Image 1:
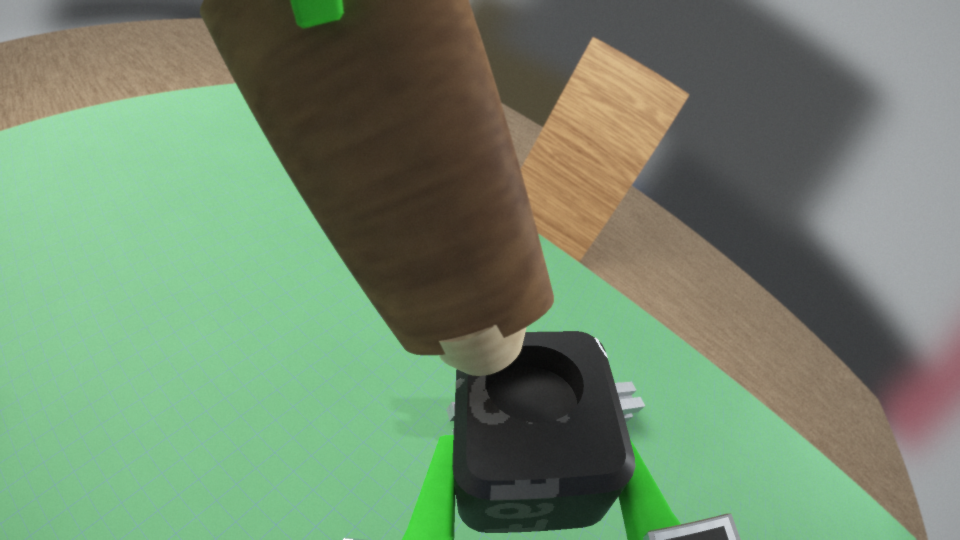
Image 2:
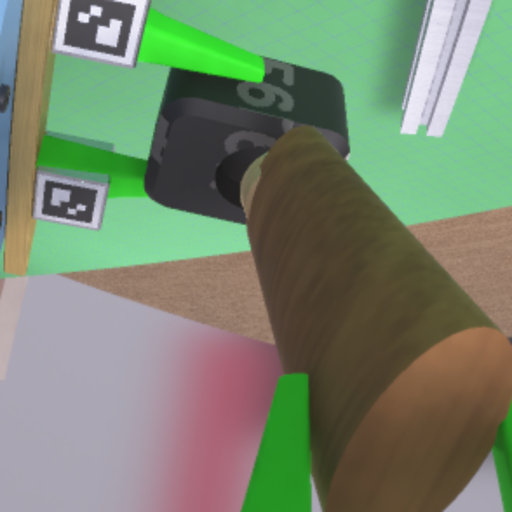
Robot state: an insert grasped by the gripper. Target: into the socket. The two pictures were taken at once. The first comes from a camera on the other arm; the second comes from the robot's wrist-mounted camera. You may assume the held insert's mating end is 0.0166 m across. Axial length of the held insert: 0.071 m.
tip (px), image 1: (489, 350)
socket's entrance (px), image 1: (534, 381)
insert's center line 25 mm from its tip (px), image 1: (431, 230)
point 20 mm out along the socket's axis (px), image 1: (546, 301)
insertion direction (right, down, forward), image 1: [0.00, 0.81, 0.59]
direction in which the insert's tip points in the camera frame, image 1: [0.36, 0.81, 0.46]
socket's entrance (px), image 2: (260, 180)
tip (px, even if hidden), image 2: (279, 178)
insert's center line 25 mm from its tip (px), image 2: (313, 247)
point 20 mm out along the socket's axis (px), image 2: (258, 256)
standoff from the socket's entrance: 7 mm
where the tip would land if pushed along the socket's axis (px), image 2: (279, 152)
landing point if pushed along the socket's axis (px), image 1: (489, 376)

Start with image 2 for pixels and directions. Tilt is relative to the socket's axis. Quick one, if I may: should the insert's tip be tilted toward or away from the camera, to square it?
Toward

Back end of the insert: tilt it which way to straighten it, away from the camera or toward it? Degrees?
Away from the camera, 19°

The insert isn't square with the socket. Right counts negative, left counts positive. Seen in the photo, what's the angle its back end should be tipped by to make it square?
12°

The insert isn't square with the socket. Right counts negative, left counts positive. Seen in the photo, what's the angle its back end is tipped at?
-12°

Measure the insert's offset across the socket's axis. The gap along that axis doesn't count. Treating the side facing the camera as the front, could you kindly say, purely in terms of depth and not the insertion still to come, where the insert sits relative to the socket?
In front of it

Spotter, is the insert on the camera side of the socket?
Yes

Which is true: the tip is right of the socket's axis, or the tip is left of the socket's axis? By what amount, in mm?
4 mm right

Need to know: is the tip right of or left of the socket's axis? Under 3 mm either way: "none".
right

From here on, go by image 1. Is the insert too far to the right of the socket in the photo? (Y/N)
N

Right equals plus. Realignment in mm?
9 mm

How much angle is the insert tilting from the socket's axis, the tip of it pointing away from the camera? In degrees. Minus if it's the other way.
-4

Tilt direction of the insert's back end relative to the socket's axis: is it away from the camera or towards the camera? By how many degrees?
4° away
